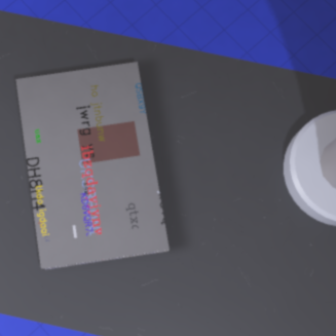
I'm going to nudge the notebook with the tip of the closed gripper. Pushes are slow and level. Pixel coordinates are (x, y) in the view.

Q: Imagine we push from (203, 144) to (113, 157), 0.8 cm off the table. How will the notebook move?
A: It slides along with almost no turn.
